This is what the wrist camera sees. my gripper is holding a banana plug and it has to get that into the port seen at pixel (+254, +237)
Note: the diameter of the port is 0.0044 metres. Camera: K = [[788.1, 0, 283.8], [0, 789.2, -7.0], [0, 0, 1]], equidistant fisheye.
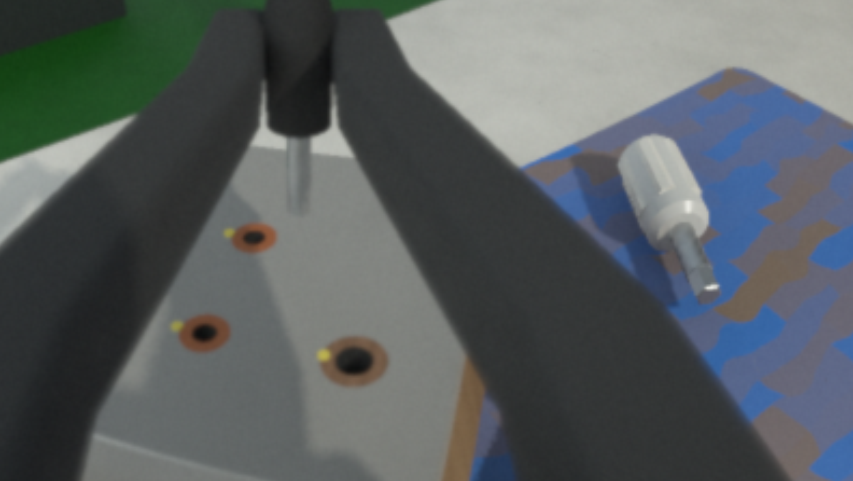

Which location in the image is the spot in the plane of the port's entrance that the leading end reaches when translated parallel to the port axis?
[302, 260]
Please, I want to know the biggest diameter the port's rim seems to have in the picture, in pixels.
23 px
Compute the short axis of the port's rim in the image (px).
15 px
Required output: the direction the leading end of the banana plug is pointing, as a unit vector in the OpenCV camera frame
[0.01, 0.94, 0.33]
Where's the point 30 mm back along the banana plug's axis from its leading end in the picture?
[298, 54]
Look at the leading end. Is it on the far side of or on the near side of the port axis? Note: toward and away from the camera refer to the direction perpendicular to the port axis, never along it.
near side
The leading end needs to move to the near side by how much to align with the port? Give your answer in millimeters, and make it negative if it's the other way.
-8
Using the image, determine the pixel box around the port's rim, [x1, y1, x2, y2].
[242, 230, 265, 245]
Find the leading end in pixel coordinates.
[299, 212]
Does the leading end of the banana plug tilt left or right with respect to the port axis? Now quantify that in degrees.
left, 3.6 deg
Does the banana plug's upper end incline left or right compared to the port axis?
right
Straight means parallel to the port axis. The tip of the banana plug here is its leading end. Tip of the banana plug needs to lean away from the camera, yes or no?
Yes
